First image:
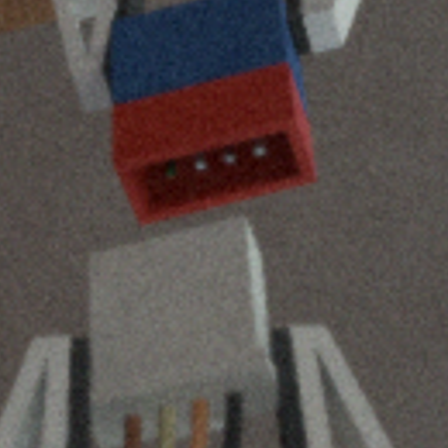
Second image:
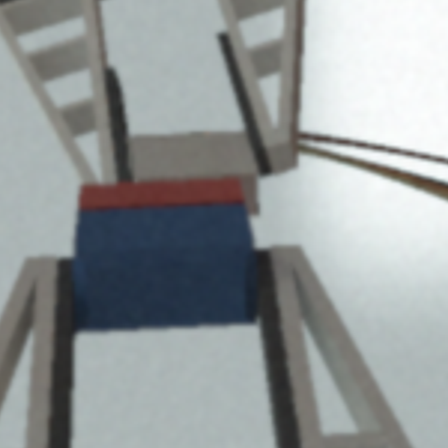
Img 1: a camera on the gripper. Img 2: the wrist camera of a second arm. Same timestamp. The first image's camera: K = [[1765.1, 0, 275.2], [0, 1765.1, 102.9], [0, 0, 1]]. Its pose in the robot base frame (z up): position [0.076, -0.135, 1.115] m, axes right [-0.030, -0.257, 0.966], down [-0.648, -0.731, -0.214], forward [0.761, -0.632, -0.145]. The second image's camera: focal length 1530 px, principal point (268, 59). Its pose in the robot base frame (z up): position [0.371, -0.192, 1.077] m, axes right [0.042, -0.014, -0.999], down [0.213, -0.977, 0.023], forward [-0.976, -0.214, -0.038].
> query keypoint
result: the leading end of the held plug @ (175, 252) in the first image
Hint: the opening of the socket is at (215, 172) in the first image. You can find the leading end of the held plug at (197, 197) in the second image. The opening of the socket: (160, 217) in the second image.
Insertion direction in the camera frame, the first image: [-0.08, -0.64, 0.77]
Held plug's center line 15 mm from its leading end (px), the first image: (181, 372)
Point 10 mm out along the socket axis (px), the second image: (159, 191)
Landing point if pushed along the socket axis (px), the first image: (172, 188)

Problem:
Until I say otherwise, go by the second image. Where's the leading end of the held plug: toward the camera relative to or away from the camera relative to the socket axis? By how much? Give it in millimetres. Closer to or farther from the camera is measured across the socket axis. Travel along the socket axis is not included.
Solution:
Away, 0.9 mm
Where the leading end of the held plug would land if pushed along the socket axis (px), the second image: (200, 220)
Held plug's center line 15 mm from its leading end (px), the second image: (191, 163)
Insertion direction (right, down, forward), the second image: [0.09, 0.21, -0.97]

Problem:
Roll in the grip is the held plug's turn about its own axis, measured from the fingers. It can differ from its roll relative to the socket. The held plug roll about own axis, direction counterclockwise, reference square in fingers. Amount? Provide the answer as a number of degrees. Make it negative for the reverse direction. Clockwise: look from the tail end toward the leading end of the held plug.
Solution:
+16
